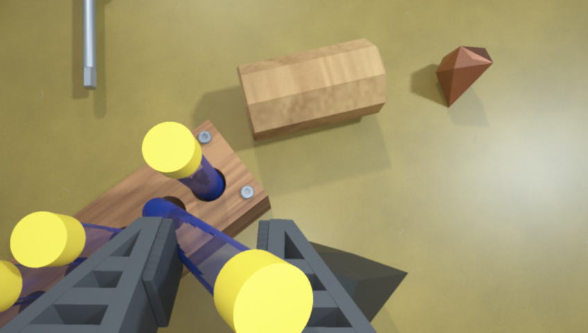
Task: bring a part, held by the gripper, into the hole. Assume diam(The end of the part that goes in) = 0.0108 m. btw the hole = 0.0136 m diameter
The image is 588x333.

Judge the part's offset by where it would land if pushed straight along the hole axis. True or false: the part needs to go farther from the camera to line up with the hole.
False
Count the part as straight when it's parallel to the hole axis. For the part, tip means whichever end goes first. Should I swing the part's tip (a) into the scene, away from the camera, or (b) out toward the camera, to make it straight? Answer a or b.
b
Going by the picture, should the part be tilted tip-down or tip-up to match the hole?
tip-down
